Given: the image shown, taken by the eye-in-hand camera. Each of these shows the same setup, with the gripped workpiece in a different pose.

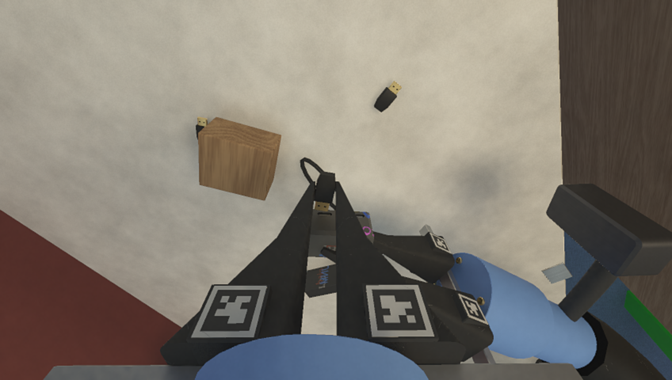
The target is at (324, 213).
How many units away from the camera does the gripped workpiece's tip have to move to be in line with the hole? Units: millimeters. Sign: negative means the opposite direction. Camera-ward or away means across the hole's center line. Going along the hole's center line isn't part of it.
-1.0

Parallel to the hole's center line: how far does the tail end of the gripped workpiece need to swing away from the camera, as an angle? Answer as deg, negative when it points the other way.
0

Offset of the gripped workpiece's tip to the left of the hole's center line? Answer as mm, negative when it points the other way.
2.2

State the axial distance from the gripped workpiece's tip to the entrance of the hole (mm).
2.2

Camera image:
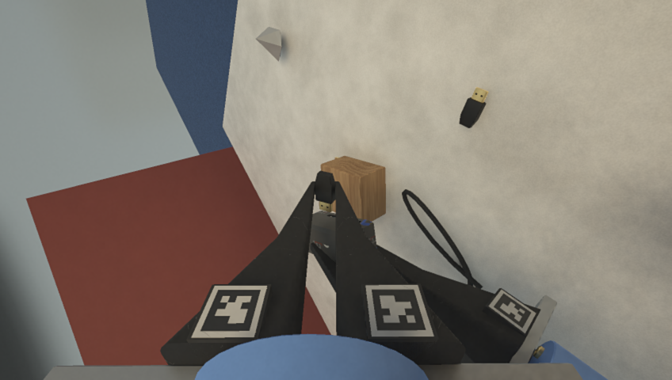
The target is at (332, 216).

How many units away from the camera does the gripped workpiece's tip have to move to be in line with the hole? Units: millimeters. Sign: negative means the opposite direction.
2.4

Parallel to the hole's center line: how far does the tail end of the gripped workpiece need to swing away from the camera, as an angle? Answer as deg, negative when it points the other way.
20

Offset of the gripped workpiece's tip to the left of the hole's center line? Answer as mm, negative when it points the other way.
3.3

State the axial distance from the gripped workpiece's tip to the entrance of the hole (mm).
5.1

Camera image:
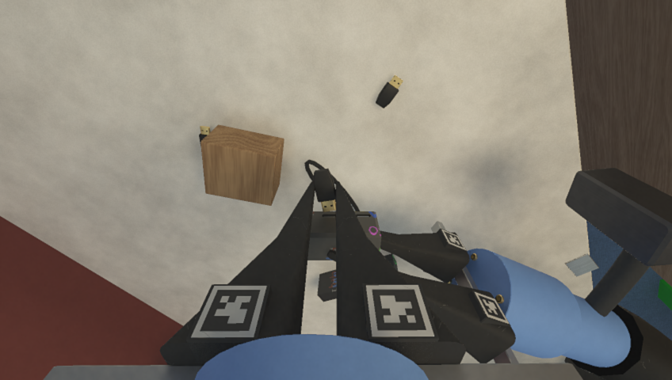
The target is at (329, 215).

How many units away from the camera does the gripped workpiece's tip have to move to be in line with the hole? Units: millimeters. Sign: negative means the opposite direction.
-2.3

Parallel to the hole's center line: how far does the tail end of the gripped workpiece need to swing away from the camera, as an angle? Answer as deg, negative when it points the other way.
-12

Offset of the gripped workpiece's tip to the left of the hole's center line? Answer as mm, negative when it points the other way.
-0.3

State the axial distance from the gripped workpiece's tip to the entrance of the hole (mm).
2.0

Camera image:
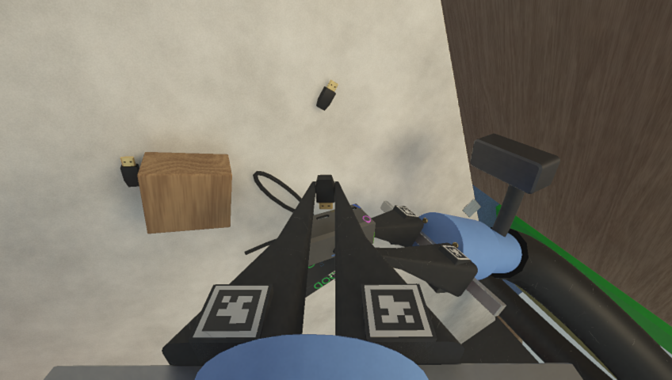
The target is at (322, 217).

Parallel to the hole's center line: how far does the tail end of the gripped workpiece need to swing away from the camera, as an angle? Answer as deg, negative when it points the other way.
11

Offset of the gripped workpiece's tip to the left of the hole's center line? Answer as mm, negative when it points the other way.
-2.1

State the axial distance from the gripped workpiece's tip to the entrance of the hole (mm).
6.6

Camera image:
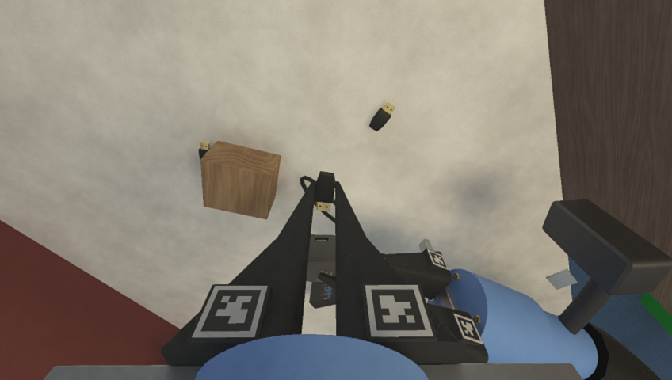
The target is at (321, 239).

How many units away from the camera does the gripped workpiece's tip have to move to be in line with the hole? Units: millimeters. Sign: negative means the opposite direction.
-4.1

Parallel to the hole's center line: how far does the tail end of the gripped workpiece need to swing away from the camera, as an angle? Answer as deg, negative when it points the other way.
0

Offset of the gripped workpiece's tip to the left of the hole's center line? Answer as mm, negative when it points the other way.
-0.8

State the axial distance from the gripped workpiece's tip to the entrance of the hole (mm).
19.2

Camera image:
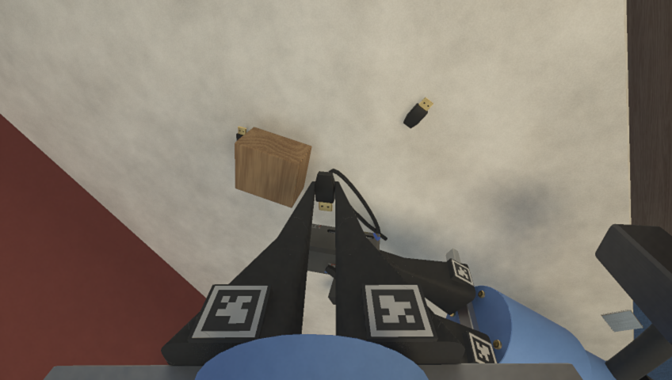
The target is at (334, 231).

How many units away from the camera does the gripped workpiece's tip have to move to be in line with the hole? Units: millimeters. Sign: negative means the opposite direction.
-4.9

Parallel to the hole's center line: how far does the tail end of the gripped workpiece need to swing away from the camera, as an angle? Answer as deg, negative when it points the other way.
0

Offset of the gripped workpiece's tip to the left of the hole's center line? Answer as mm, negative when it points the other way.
5.6

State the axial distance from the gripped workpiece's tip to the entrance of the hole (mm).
12.1
